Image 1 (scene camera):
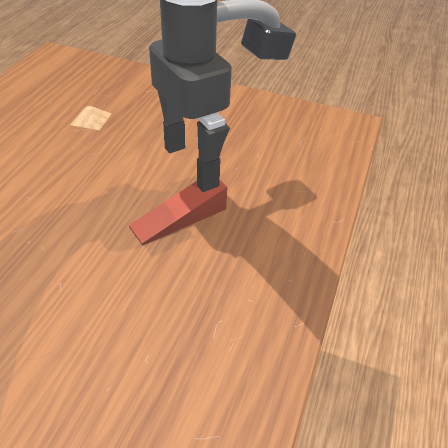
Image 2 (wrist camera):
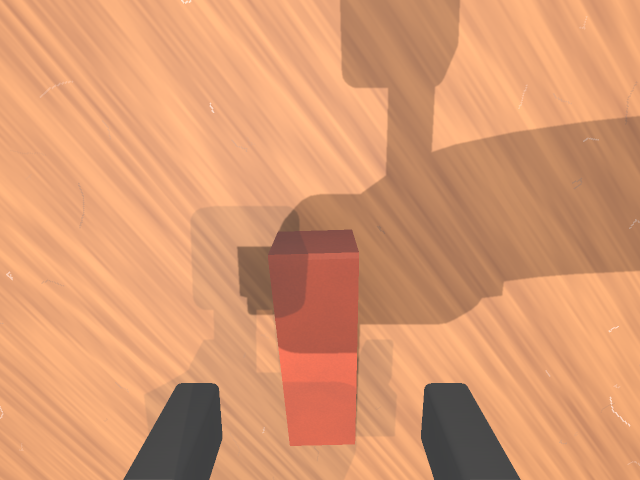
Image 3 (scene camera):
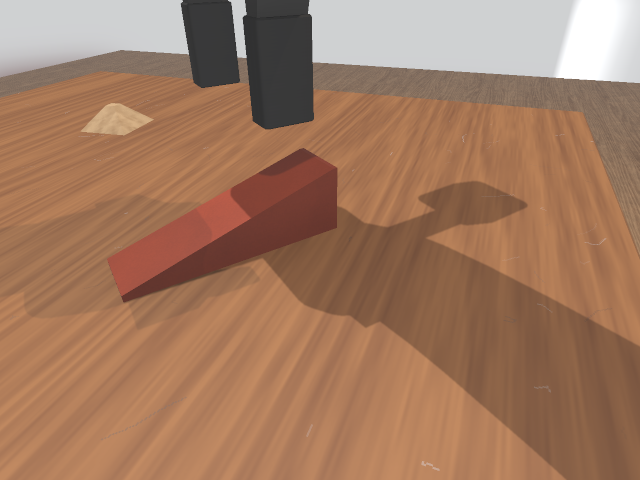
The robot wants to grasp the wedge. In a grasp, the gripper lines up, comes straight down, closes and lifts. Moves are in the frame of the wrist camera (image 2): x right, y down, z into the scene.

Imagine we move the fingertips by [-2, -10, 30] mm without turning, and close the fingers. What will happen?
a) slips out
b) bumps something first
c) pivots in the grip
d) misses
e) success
d
